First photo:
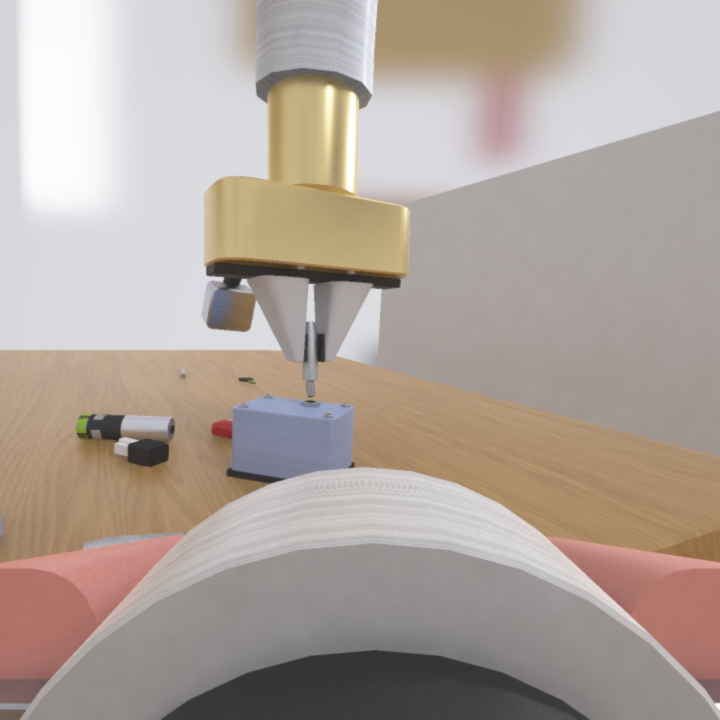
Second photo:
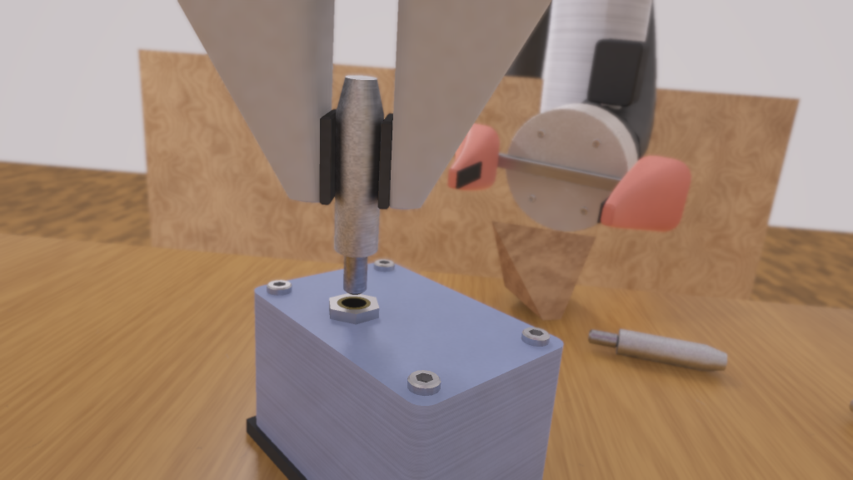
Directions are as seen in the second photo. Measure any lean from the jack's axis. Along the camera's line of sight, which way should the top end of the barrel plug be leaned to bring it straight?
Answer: Away from the camera
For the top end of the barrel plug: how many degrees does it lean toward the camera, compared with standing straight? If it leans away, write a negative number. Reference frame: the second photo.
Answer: +7°
